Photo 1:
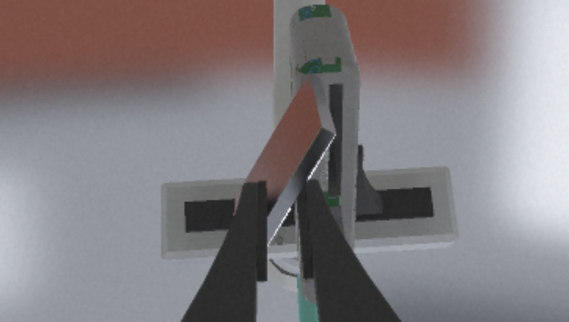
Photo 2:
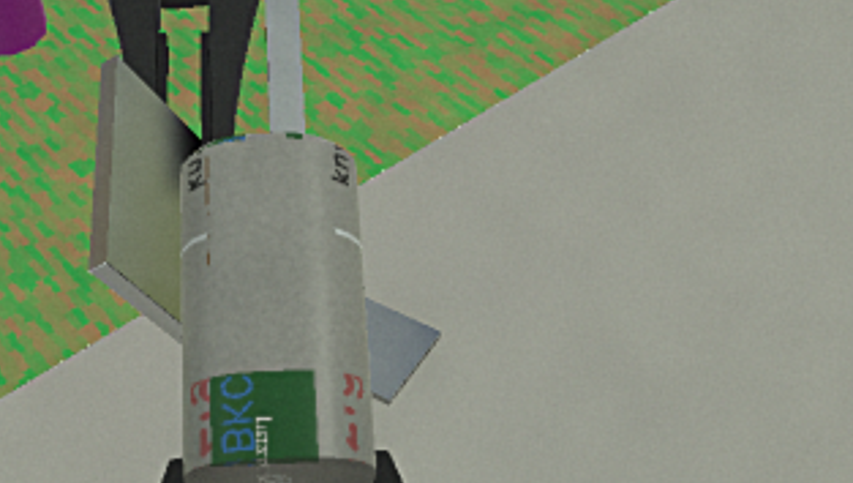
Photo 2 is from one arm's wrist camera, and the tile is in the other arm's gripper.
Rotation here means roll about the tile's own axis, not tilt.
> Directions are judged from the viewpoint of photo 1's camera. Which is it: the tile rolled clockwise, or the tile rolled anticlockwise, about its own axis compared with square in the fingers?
clockwise

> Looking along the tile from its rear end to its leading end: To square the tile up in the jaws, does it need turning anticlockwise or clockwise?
anticlockwise

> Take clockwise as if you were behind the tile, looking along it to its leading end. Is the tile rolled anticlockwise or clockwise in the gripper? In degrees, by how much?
32° clockwise
